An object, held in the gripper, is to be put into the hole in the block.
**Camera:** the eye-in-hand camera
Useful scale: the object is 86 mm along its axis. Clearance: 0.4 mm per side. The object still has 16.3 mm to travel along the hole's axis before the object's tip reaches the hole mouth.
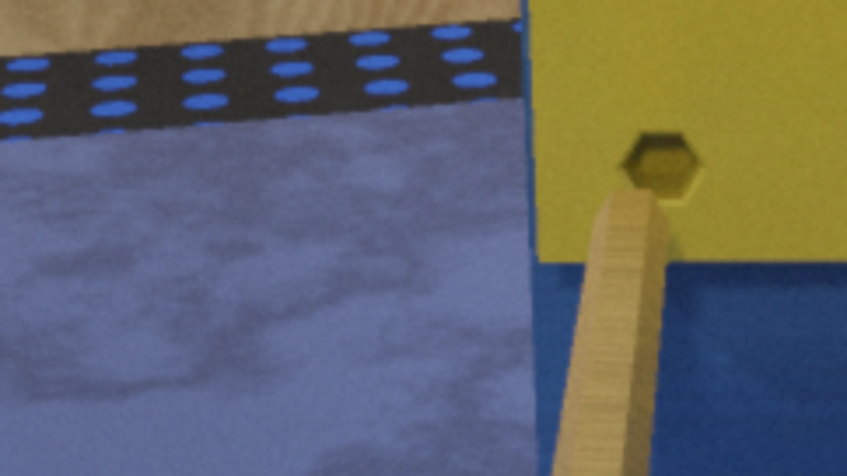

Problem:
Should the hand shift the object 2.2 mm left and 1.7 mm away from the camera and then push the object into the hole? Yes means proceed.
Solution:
No. That move goes the wrong way. Tilt the object's tail end 2 deg towards the camera, pivoting on its tip. Move the object 2.2 mm right and 1.7 mm away from the camera. Then slide it straight in.

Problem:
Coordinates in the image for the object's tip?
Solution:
[632, 217]

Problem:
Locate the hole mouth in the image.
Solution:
[661, 169]

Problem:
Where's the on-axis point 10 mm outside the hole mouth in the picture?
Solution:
[659, 211]

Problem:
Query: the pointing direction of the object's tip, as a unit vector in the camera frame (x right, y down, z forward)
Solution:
[0.04, -0.36, 0.93]

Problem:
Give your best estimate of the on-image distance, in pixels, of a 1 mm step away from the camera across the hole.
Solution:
11.0

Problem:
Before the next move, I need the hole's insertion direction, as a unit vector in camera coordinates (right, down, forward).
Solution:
[0.02, -0.32, 0.95]

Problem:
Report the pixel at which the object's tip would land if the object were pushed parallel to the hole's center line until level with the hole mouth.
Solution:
[638, 149]
